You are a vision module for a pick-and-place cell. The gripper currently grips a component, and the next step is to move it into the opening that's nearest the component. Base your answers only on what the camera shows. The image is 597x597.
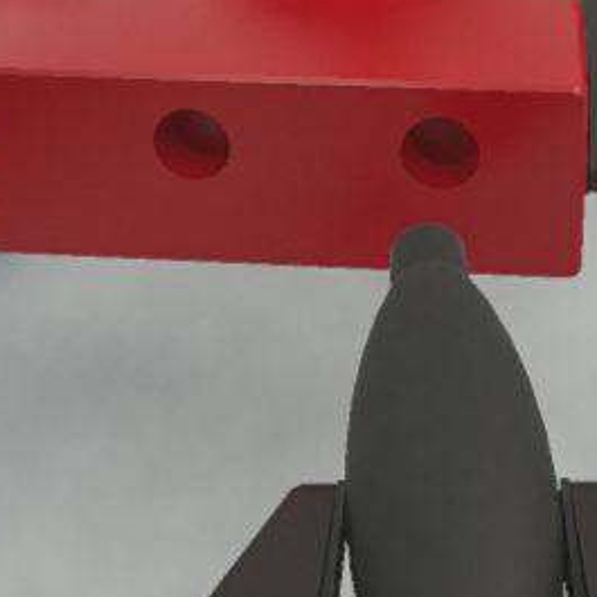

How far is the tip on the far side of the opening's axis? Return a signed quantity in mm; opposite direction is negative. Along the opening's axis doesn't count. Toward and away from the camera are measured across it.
+6
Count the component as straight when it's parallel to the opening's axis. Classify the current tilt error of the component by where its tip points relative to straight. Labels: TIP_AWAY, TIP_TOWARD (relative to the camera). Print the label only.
TIP_TOWARD
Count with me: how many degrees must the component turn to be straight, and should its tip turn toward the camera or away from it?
5 degrees, away from the camera.
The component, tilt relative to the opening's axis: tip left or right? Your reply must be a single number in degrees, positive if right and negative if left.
-12
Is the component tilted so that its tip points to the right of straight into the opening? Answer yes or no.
no
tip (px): [427, 252]
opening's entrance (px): [439, 153]
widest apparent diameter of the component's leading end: 72 px
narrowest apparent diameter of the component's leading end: 57 px
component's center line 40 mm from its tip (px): [458, 566]
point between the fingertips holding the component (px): [453, 499]
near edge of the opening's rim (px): [448, 118]
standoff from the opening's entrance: 13 mm
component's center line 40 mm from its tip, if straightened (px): [366, 524]
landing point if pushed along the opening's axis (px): [439, 198]
